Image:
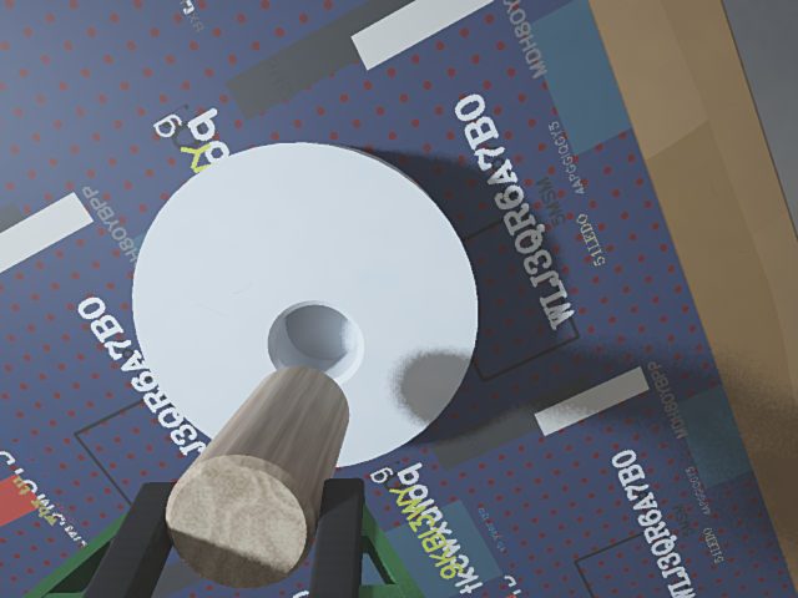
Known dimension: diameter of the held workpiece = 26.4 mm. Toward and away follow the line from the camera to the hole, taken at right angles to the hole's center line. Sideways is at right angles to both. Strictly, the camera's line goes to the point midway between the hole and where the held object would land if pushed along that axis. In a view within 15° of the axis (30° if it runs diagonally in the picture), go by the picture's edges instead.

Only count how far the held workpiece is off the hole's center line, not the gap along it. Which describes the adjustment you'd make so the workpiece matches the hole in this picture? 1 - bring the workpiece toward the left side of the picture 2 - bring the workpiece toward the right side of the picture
1

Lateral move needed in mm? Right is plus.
-2.0 mm

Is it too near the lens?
No

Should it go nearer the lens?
Yes

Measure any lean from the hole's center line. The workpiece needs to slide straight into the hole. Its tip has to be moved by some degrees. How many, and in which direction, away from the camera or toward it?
4 degrees, toward the camera.

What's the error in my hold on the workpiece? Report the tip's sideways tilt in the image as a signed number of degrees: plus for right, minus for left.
4°

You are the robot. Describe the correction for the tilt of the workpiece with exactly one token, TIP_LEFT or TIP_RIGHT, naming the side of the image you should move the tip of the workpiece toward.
TIP_LEFT

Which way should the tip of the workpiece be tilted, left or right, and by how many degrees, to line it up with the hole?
Left, 4 degrees
